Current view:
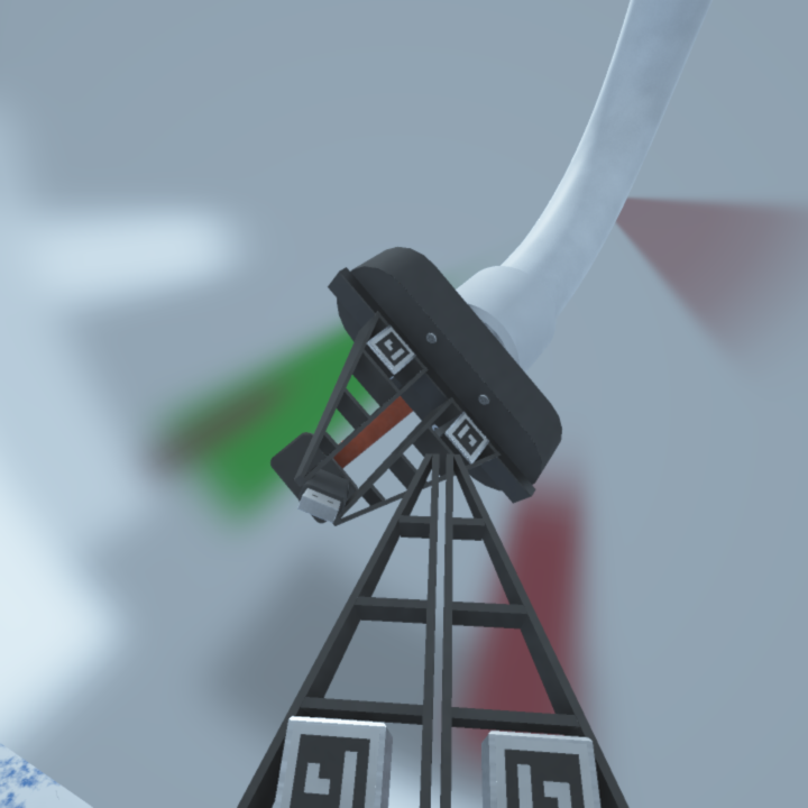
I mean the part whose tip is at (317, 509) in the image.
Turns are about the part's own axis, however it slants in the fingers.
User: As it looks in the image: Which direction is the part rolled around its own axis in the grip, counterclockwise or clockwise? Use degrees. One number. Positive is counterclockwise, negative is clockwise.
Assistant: 26.3
